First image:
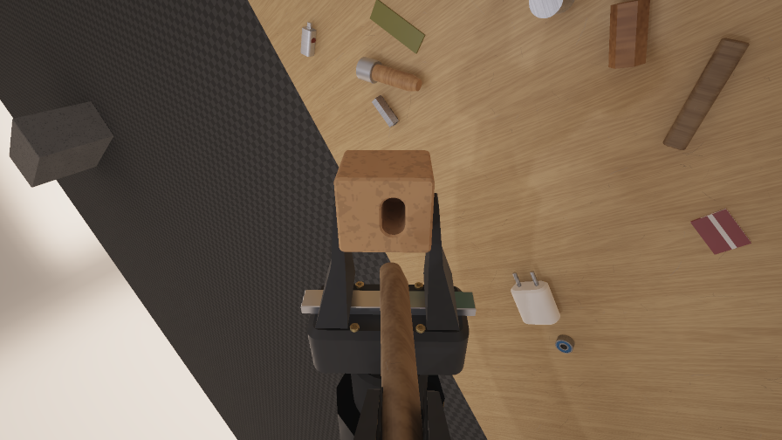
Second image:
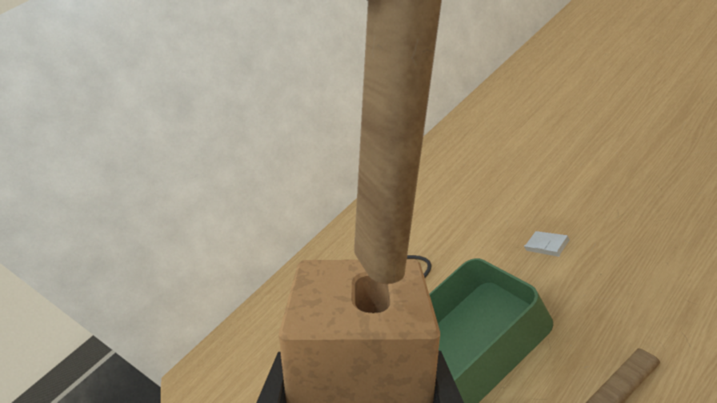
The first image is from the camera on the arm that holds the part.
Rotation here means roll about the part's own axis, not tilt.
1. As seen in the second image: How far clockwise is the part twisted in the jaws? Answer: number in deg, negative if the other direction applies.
-21
